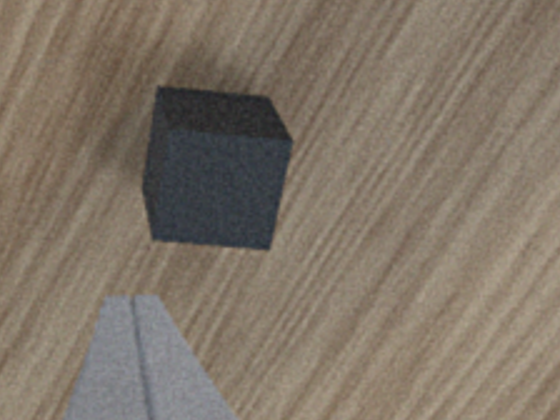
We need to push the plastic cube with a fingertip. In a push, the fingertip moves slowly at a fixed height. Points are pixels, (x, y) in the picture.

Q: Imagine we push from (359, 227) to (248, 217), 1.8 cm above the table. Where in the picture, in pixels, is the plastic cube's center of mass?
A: (212, 166)

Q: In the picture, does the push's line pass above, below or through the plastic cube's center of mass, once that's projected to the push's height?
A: Below it

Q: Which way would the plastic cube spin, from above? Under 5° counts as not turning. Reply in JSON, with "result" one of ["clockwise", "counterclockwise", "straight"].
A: {"result": "clockwise"}
